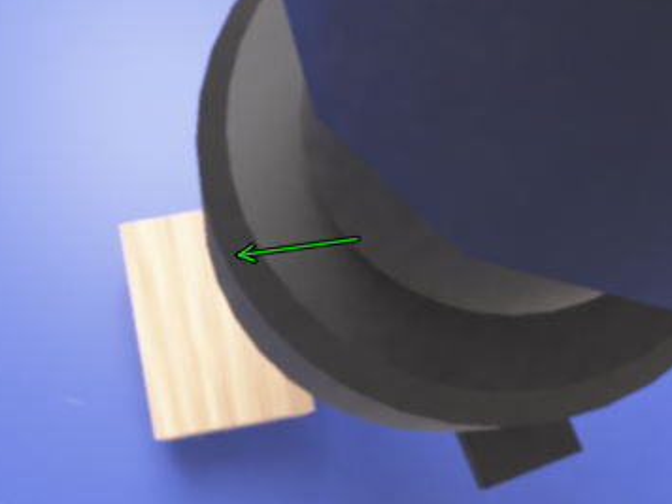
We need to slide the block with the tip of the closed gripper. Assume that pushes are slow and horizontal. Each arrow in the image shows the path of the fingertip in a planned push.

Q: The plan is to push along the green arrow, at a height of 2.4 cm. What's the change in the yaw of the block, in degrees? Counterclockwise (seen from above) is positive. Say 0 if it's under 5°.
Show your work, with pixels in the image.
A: The push goes from [357, 238] to [238, 255].
In the image, it goes mostly left.
The center of mass is at [216, 325]. Projected to the push's height, it's at [215, 321].
The push's line passes above the center of mass.
Pushing left, above the center of mass, turns it counterclockwise.
Answer: 20
